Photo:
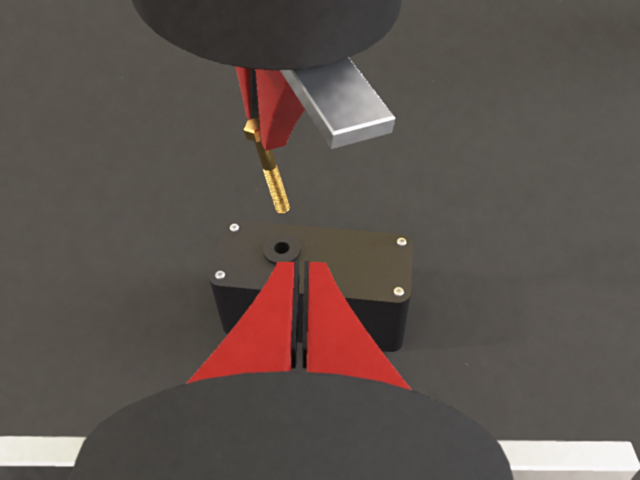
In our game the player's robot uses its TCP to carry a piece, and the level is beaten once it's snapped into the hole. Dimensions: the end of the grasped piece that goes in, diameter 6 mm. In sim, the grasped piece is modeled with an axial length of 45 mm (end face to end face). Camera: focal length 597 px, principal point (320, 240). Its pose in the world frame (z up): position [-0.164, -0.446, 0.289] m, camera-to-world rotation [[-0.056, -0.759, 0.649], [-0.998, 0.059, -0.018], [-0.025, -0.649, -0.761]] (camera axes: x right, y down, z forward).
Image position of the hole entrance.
(281, 247)
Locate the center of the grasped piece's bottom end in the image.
(283, 208)
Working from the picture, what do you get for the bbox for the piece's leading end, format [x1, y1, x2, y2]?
[276, 204, 289, 213]
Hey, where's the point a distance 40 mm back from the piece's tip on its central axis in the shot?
(259, 133)
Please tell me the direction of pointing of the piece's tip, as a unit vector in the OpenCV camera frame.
[0.19, 0.70, 0.69]
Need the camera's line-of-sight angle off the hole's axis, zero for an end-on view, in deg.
40 degrees
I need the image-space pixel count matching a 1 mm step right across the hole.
2.1
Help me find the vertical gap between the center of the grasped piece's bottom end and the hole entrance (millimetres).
26.9 mm
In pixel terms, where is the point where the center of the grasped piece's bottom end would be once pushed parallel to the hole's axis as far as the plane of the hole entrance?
(287, 248)
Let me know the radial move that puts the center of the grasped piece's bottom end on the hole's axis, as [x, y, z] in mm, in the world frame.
[0.5, 2.5, 0.0]
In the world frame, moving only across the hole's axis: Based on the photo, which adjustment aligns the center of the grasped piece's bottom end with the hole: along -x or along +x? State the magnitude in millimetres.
+x, 0.5 mm
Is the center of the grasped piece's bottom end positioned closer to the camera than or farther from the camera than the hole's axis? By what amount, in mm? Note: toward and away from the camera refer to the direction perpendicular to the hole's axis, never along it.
closer, 0.6 mm
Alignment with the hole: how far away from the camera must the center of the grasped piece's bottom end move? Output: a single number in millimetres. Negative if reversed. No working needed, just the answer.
+0.6
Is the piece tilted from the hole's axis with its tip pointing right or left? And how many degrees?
right, 9 degrees
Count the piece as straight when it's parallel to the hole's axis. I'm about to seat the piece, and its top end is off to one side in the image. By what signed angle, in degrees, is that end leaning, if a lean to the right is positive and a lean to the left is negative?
-9°
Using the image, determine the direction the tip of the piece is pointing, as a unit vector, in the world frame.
[-0.10, -0.16, -0.98]
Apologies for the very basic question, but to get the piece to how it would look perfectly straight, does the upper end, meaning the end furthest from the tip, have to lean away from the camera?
No
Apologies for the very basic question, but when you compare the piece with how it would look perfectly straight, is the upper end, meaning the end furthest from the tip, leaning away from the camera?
Yes
